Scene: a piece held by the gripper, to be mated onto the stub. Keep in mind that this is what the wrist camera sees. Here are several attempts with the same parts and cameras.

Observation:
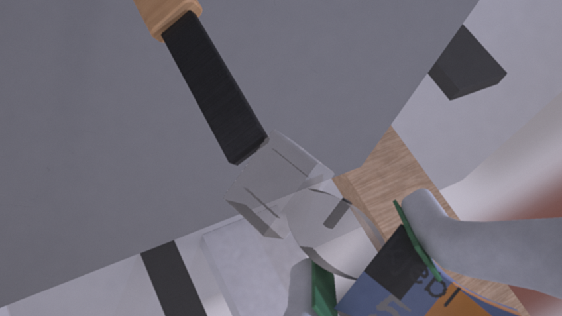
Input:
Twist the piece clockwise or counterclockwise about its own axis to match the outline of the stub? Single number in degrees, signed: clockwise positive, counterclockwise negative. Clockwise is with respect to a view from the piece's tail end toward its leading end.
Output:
0
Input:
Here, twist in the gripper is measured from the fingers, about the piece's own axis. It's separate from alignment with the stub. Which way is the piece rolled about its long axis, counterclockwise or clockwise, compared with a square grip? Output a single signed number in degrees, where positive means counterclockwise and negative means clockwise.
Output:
2
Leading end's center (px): [259, 168]
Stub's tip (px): [250, 153]
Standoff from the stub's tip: 5.1 mm

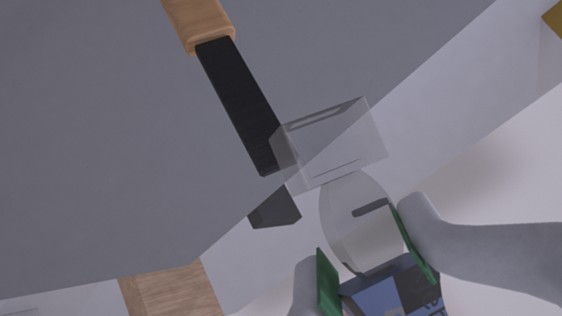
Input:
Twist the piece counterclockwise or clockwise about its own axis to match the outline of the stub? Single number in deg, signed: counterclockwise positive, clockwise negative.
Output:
0
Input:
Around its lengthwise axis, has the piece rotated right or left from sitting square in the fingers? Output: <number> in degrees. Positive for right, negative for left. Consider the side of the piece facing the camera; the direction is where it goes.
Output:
30
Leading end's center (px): [315, 118]
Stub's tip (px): [281, 168]
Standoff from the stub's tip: 2.4 mm

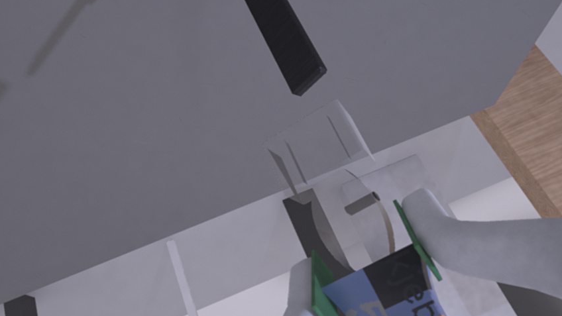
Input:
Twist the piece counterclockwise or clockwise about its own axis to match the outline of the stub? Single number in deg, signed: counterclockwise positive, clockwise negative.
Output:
19
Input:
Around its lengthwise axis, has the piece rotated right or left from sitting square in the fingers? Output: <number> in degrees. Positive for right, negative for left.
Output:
0
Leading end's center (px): [307, 129]
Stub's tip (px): [310, 84]
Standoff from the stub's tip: 19.0 mm

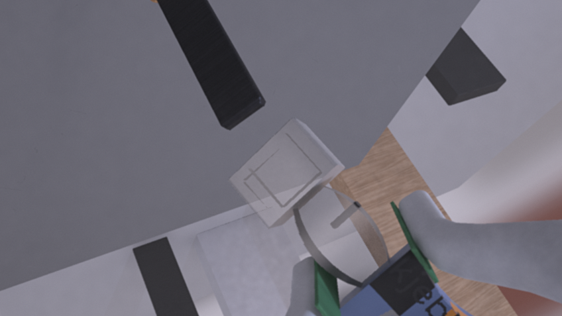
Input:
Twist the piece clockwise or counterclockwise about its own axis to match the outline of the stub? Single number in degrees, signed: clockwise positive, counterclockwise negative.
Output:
0
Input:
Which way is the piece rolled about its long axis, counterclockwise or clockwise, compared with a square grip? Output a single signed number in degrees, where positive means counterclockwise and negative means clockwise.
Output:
-1
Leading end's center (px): [267, 150]
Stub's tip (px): [245, 116]
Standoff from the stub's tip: 9.4 mm
